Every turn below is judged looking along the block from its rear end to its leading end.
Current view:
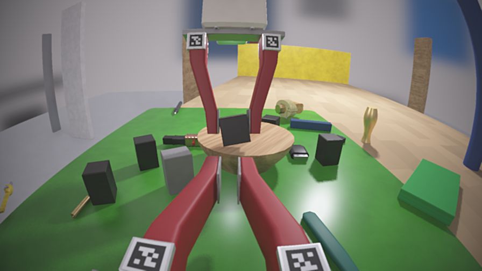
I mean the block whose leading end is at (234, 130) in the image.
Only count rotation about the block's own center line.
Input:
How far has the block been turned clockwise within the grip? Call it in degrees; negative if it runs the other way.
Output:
10
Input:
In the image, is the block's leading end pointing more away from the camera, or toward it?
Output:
Toward
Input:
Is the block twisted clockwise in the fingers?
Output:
Yes
